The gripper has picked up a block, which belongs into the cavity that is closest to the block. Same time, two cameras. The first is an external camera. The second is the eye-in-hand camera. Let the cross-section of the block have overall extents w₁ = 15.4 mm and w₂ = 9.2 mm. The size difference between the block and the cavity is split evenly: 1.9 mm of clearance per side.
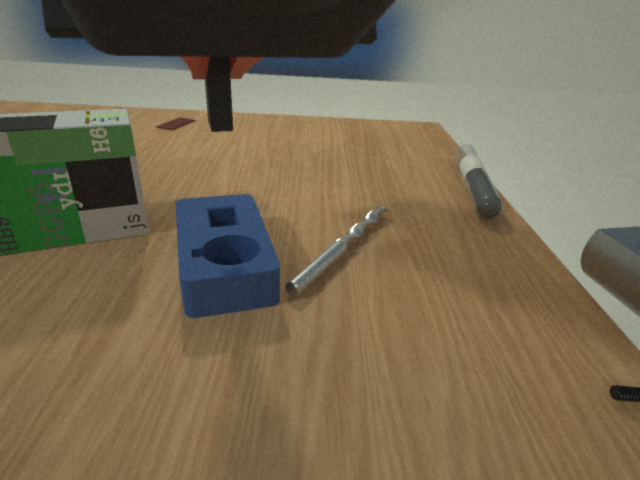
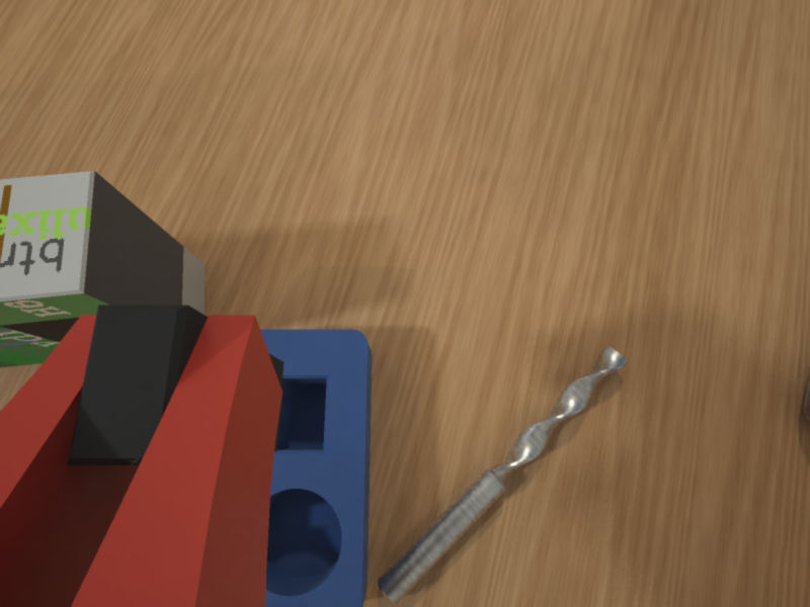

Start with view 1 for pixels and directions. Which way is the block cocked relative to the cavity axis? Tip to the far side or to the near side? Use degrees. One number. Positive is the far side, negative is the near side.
0.0
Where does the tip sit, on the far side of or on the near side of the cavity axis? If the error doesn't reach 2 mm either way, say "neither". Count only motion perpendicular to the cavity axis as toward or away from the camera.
neither
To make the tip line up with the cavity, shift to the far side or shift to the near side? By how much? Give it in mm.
0.4 mm to the far side
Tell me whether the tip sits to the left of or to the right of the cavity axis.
right
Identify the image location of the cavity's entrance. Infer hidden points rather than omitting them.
(223, 216)
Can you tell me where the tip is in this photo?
(220, 126)
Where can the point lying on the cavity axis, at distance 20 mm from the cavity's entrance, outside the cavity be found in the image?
(220, 177)
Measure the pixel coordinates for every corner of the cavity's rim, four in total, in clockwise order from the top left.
(207, 208), (234, 206), (239, 223), (211, 226)
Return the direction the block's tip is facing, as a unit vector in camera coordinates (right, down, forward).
[-0.05, 0.86, 0.51]
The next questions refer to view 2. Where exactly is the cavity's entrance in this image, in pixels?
(300, 413)
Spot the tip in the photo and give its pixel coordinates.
(256, 405)
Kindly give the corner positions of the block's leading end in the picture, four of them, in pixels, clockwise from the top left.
(238, 366), (280, 366), (274, 446), (230, 446)
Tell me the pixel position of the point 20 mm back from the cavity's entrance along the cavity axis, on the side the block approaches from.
(281, 409)
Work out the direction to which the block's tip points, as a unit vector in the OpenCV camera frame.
[0.00, 0.28, 0.96]
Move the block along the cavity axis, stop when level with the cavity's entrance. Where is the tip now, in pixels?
(306, 415)
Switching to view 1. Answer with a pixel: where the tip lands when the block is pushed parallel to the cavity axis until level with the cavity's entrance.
(226, 216)
